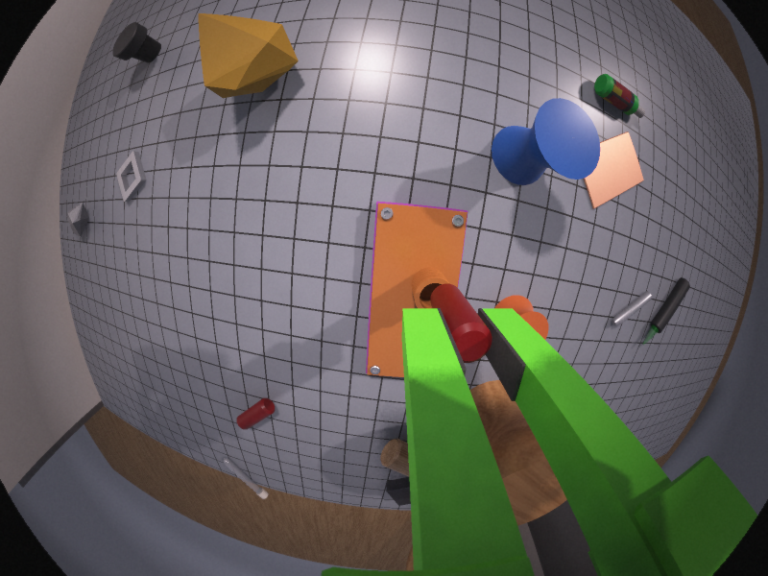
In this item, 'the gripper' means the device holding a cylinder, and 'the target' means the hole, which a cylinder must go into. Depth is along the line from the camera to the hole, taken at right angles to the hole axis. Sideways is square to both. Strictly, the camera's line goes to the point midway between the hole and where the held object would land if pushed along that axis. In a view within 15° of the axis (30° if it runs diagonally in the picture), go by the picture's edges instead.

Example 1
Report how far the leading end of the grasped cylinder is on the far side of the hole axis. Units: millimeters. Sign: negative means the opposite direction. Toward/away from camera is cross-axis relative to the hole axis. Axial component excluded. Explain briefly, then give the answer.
Tip at [445, 297], hole at [434, 297]
Gap along the axis ≈ 7.9 mm
Pushed straight in, it lands at [442, 292]
Its miss has a component of 0.8 px towards the camera
Scale that way ≈ 1.83 px/mm
Offset = 0.8 / 1.83 = 0.4 mm
=> -0.4
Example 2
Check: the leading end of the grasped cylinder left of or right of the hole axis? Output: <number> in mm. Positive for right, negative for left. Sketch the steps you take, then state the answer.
Tip at [445, 297], hole at [434, 297]
Gap along the axis ≈ 7.9 mm
Pushed straight in, it lands at [442, 292]
Its miss has a component of 9.4 px right
Scale that way ≈ 1.95 px/mm
Offset = 9.4 / 1.95 = 4.8 mm
=> 4.8
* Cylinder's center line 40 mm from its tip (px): [465, 335]
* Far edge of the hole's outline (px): [440, 310]
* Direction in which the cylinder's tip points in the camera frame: [0.01, -0.27, 0.96]
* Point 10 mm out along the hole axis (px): [437, 304]
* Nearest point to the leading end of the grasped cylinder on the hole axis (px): [437, 302]
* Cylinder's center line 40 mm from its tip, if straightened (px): [465, 335]
